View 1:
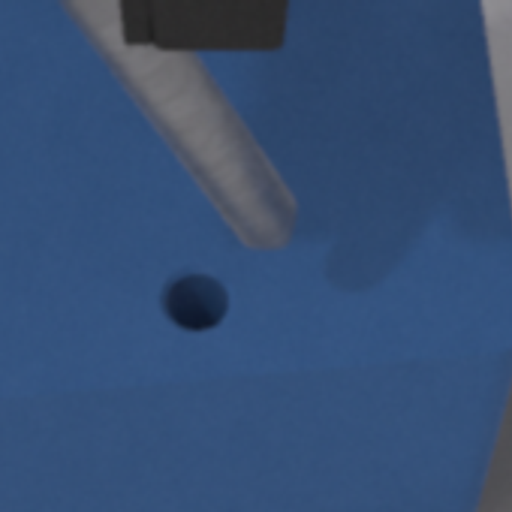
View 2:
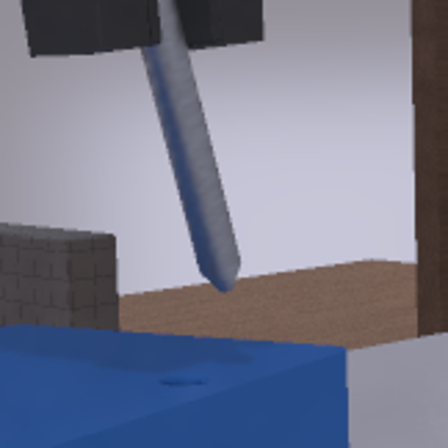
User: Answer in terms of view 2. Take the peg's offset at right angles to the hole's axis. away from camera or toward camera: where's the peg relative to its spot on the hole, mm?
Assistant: away from camera, 5.7 mm
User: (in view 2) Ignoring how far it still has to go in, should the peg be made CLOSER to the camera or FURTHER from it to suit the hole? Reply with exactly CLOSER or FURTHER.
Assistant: CLOSER
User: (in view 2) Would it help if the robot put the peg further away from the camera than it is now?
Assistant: No
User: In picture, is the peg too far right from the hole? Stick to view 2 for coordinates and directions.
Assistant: Yes
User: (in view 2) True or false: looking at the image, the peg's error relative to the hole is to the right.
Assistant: True
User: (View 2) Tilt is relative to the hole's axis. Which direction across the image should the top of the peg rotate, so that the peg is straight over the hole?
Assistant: Right
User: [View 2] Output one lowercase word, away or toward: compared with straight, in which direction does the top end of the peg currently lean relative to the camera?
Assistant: toward
